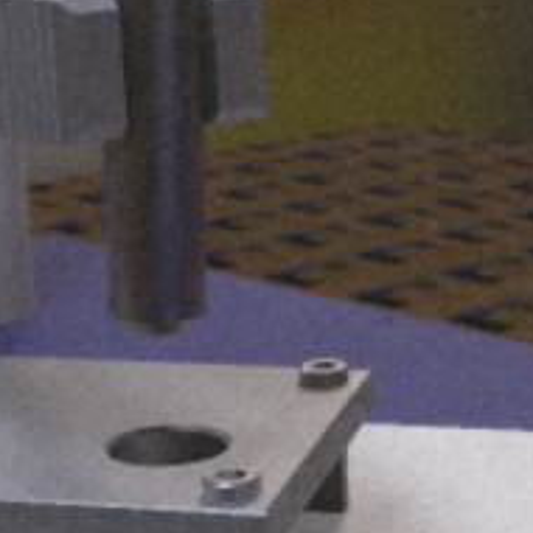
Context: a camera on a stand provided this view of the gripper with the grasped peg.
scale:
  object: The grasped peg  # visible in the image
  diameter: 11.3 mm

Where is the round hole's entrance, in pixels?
[168, 444]
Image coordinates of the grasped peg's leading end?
[157, 326]
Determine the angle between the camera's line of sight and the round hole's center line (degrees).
71°
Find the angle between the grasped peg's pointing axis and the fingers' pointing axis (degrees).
91°
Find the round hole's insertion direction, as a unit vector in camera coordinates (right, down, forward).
[0.02, 0.98, 0.21]
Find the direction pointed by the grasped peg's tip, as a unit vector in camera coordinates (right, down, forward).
[-0.01, 0.98, 0.22]
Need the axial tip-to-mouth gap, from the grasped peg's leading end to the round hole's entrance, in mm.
15.1 mm
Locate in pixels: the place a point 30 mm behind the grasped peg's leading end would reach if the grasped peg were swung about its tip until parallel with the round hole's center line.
[144, 69]
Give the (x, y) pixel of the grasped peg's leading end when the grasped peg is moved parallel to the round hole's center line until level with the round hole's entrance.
[164, 450]
